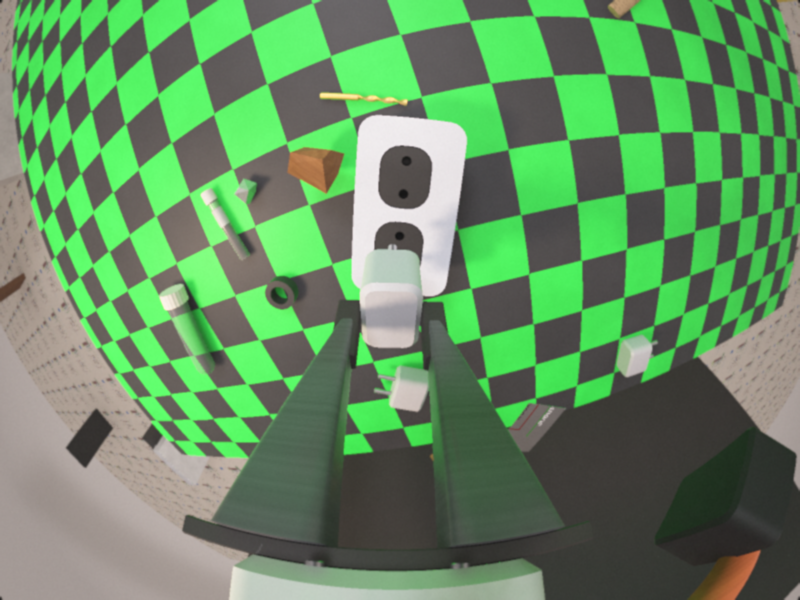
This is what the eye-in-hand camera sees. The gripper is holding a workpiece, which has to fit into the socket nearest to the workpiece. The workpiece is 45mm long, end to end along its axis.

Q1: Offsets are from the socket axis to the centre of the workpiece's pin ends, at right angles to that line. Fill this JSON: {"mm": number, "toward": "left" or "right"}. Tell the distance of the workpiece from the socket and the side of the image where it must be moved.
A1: {"mm": 2.6, "toward": "right"}
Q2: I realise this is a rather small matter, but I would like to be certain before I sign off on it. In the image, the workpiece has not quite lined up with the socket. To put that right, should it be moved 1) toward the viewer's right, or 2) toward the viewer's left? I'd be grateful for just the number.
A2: 1
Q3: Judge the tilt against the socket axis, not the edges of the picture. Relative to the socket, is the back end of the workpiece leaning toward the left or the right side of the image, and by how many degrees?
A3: Toward the right side, 3 degrees
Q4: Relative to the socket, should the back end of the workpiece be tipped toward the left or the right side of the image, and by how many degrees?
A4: Toward the left side, 3 degrees
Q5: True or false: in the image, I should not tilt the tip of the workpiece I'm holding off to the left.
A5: True
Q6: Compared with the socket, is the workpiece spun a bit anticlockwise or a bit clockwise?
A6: anticlockwise
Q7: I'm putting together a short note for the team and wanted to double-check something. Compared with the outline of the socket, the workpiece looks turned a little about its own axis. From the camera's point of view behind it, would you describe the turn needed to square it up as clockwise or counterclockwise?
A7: Clockwise
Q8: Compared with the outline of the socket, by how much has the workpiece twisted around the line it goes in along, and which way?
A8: Anticlockwise, 3°.
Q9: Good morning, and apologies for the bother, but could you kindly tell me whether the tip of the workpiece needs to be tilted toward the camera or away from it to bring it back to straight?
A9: Away
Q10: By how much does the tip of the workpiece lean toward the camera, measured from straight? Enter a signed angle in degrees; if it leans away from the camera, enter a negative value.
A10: 13°
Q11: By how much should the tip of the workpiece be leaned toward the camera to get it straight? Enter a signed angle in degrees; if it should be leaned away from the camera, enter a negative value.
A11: -13°
